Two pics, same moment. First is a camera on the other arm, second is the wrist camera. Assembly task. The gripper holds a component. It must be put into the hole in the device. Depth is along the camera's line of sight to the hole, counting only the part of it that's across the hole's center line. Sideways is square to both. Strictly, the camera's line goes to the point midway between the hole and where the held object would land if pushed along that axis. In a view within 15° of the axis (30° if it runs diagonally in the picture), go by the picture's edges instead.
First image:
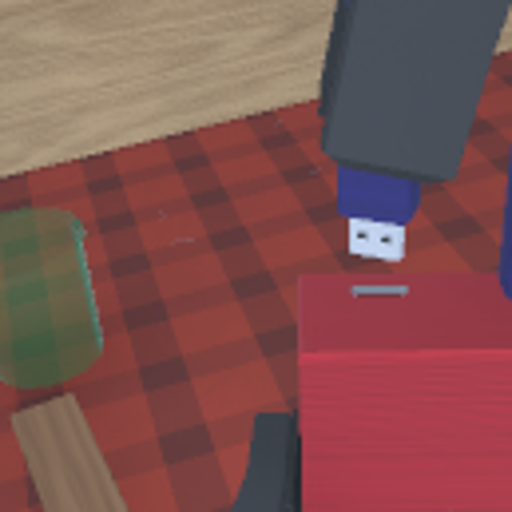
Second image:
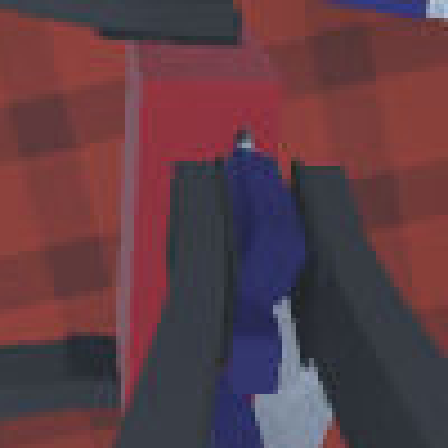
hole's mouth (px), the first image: [379, 290]
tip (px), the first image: [375, 254]
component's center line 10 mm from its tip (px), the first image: [379, 191]
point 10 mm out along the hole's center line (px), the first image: [381, 231]
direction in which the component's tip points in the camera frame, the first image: [-0.05, 0.80, 0.60]
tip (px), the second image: [237, 163]
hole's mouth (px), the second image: [242, 153]
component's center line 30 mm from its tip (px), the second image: [263, 244]
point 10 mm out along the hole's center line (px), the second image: [251, 174]
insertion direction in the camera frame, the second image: [-0.01, -0.37, 0.93]
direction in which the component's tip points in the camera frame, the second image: [-0.01, -0.40, 0.91]
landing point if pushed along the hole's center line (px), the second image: [232, 148]
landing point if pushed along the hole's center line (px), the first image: [374, 296]
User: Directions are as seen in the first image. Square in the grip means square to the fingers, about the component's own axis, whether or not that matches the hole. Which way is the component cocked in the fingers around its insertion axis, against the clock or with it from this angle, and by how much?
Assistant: With the clock, 19°
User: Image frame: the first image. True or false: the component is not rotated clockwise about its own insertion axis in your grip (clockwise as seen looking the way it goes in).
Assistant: False
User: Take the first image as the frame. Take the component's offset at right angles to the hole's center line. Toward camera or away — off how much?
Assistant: 2 mm toward the camera.
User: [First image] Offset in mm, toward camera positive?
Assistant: 2 mm
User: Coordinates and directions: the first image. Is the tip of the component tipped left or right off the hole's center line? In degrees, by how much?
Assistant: left, 2°
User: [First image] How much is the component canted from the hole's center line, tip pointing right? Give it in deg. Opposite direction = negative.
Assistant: -2
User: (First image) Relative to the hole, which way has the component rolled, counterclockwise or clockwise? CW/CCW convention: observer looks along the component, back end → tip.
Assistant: clockwise
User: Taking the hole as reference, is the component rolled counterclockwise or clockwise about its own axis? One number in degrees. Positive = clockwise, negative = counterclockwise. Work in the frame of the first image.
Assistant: +19
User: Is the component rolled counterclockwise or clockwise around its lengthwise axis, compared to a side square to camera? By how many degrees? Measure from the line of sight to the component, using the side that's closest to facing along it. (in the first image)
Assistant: Can't tell exactly from this view: probably between 27° clockwise and 7° counterclockwise. A closer look or another angle would help.
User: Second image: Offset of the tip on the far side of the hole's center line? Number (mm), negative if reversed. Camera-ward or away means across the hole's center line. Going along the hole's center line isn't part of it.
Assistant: -2
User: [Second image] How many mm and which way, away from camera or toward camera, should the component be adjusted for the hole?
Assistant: 2 mm away from the camera.
